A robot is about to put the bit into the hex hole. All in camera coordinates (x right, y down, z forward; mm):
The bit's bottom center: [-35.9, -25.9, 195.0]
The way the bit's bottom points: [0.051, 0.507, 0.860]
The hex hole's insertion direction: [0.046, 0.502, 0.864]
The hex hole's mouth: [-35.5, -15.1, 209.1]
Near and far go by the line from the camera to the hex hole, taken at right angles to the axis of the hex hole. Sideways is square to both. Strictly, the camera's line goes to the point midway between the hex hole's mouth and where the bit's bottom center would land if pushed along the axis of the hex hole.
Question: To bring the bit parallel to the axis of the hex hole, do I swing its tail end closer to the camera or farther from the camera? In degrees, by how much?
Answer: 0.5 deg closer
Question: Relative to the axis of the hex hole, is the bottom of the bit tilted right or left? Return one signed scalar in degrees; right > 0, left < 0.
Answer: 0.1
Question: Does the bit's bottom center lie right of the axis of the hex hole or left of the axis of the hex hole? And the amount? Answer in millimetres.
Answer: 1.2 mm right
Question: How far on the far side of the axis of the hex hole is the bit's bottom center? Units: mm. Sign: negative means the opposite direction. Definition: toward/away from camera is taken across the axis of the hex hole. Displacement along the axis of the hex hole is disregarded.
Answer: 2.0
